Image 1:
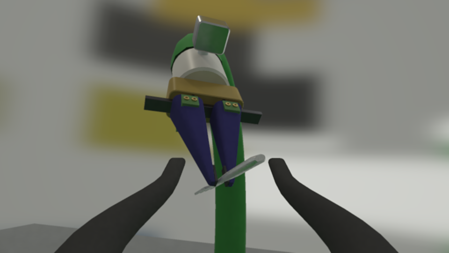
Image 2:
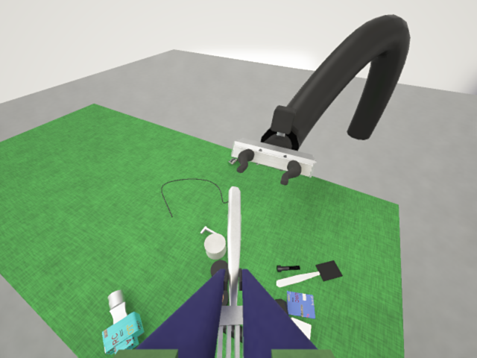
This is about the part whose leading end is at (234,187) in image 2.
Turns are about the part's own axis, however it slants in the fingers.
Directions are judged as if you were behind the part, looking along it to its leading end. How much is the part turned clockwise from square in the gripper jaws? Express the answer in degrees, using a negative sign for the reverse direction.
21.1

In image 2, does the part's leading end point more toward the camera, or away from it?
away

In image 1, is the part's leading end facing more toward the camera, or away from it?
toward

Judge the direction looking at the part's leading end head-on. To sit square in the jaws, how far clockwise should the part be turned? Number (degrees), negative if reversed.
21.1
